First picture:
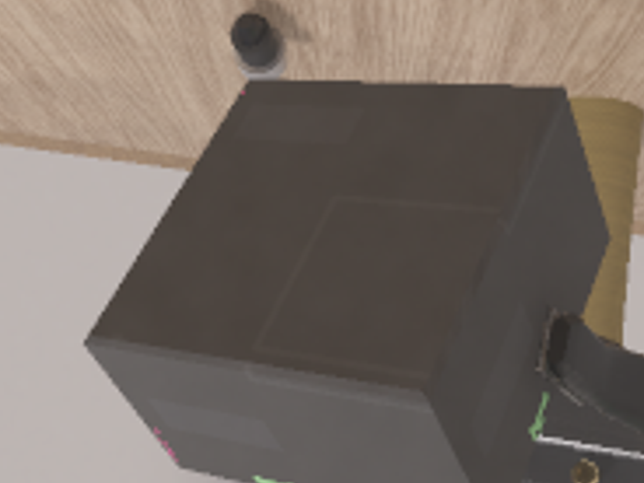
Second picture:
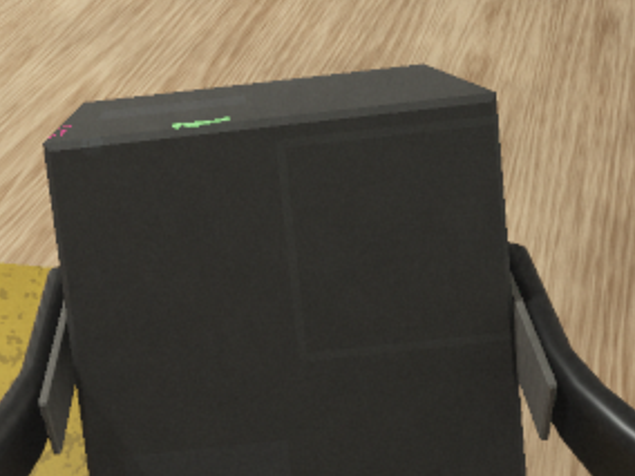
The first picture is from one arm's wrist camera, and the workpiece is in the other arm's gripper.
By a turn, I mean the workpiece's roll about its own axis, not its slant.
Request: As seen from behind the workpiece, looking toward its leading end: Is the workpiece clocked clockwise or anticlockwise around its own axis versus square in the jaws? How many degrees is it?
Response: 2.1° anticlockwise
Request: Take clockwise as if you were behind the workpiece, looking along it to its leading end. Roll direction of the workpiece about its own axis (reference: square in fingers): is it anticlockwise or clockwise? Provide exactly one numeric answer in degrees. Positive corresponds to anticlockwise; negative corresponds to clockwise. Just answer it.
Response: 2.1
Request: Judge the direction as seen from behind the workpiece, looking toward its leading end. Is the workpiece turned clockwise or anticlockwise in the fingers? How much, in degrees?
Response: 2.1° anticlockwise
